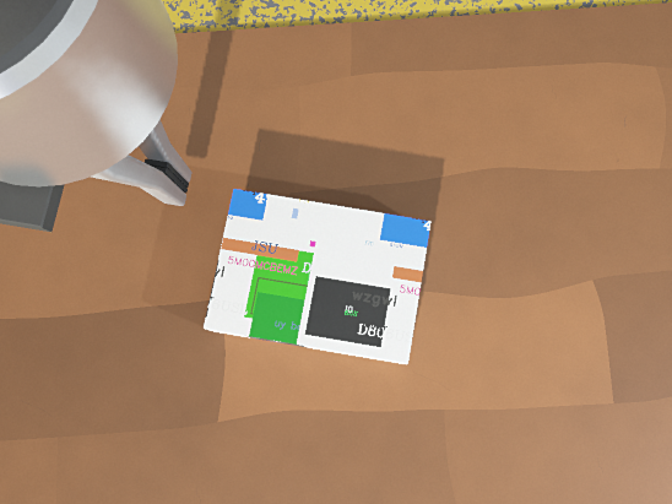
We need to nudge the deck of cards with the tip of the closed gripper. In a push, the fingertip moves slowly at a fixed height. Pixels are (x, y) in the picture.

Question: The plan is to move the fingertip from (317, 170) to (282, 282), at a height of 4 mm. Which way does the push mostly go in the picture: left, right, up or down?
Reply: down

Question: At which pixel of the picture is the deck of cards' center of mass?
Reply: (320, 277)

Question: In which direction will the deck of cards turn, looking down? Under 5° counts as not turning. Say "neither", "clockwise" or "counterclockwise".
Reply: counterclockwise
